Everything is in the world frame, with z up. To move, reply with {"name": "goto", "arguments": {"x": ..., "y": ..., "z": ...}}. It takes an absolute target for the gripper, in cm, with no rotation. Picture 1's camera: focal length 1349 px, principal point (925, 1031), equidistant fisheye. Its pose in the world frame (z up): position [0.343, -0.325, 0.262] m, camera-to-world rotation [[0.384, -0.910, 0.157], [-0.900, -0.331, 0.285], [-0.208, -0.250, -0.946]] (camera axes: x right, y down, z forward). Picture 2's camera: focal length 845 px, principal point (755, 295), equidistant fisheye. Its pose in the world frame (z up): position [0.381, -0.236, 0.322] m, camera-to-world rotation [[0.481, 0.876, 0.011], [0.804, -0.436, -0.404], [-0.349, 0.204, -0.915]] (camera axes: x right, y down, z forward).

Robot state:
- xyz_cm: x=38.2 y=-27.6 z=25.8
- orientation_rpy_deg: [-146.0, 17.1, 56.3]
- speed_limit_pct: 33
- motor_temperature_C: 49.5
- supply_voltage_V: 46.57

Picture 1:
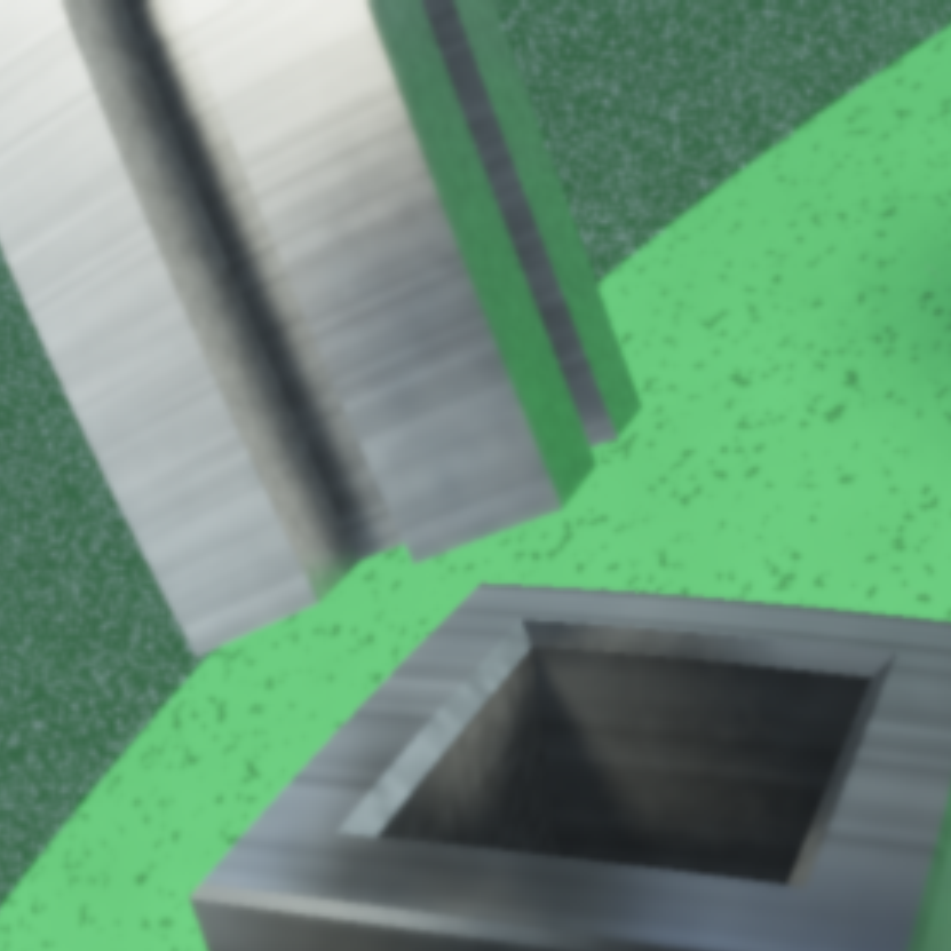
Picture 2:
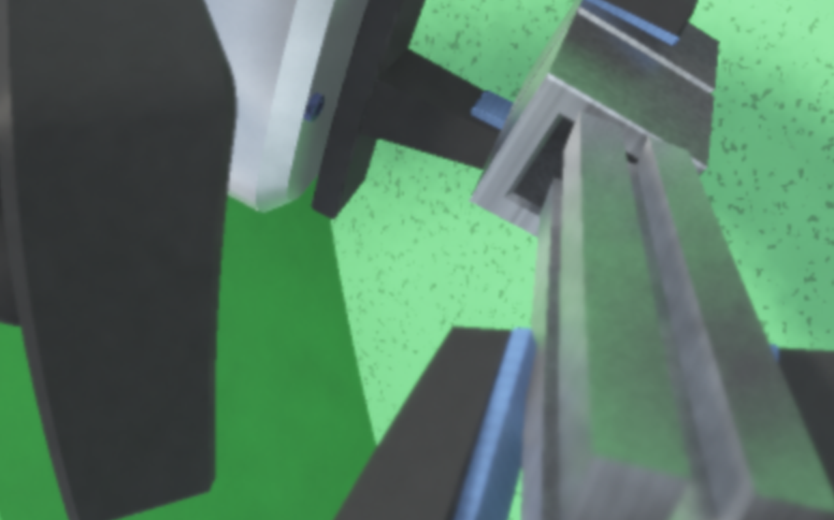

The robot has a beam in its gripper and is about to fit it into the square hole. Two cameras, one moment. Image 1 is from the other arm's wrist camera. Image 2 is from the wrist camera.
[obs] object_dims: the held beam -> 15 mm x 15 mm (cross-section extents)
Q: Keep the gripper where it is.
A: {"name": "goto", "arguments": {"x": 38.2, "y": -27.6, "z": 25.8}}

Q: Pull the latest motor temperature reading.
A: 49.5 C
